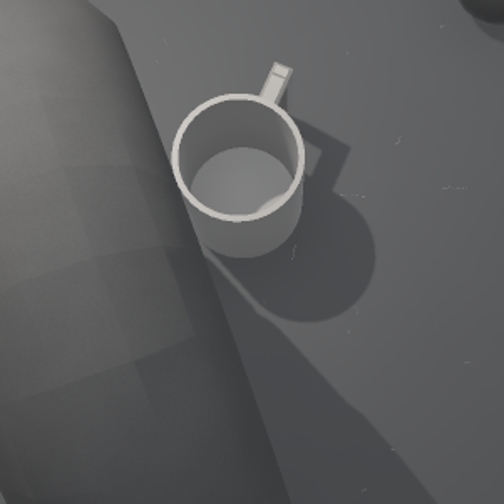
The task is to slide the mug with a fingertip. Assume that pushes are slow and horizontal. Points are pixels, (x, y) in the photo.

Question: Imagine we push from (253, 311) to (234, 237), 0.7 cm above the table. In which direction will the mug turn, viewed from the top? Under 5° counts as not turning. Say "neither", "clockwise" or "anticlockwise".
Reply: clockwise
